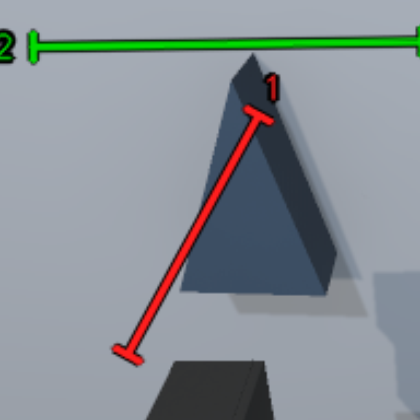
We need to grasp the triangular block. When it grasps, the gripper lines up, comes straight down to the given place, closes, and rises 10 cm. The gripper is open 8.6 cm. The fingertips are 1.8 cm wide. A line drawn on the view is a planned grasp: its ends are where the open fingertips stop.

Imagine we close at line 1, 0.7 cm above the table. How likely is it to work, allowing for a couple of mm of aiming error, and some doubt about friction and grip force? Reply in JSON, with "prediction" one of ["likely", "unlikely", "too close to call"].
{"prediction": "unlikely"}
